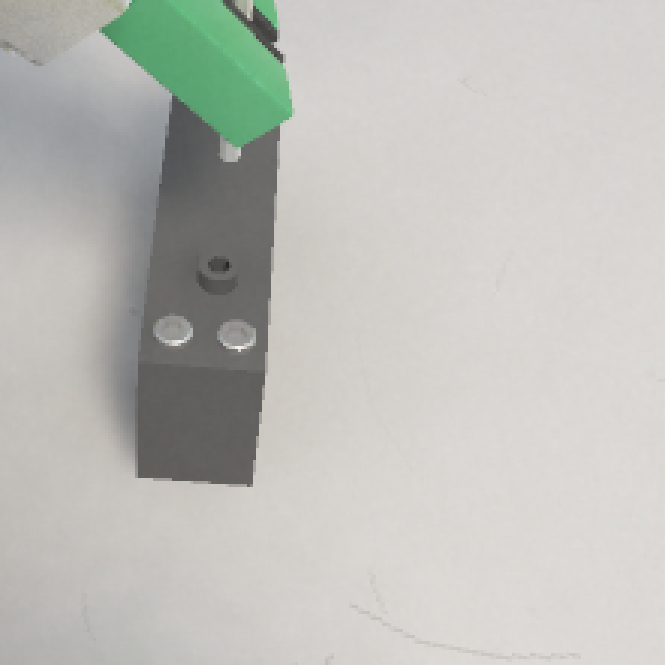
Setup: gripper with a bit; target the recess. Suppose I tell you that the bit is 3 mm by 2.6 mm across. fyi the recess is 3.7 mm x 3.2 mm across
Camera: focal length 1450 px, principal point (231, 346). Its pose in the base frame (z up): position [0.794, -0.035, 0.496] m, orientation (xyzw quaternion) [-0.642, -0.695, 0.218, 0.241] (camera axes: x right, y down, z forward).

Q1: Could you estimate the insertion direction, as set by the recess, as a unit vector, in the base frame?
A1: [0.00, 0.00, -1.00]
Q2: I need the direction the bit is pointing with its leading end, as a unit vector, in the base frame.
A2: [0.00, 0.00, -1.00]
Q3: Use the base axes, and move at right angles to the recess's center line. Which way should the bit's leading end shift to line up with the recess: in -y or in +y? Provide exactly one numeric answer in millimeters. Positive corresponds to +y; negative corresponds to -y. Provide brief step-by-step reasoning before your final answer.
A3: Move right ≈ -0.4 mm, along [-0.01, 1.00, 0.00]
Move away from the camera ≈ -2.8 mm, along [-1.00, -0.01, 0.00]
y: -0.4 × 1.0 + -2.8 × -0.01 = -0.4 mm
Final answer: -0.4
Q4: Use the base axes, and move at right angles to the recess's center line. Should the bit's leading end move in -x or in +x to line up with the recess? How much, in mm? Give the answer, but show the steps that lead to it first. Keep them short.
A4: Move right ≈ -0.4 mm, along [-0.01, 1.00, 0.00]
Move away from the camera ≈ -2.8 mm, along [-1.00, -0.01, 0.00]
x: -0.4 × -0.01 + -2.8 × -1.0 = 2.8 mm
Final answer: 2.8 mm +x
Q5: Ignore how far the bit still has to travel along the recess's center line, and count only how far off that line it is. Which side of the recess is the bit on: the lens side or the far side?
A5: the far side
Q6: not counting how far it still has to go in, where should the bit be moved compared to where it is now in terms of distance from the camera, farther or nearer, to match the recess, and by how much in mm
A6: nearer, 2.8 mm
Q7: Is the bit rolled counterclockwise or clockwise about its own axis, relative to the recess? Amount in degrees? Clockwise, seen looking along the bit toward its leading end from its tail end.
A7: Unclear from this view: somewhere between 9° clockwise and 38° counterclockwise. I'd look again from closer, or from another side.
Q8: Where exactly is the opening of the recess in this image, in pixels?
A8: (218, 264)
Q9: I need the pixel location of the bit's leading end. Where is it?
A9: (229, 157)
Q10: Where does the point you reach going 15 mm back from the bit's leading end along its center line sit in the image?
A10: (235, 77)
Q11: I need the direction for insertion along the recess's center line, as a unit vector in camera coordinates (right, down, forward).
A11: [-0.05, 0.61, 0.79]
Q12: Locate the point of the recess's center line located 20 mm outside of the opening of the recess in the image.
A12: (225, 171)
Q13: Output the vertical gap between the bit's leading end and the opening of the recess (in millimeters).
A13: 20.2
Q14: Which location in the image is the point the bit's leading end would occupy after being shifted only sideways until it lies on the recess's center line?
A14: (225, 170)
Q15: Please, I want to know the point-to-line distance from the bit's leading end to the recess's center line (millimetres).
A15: 2.8
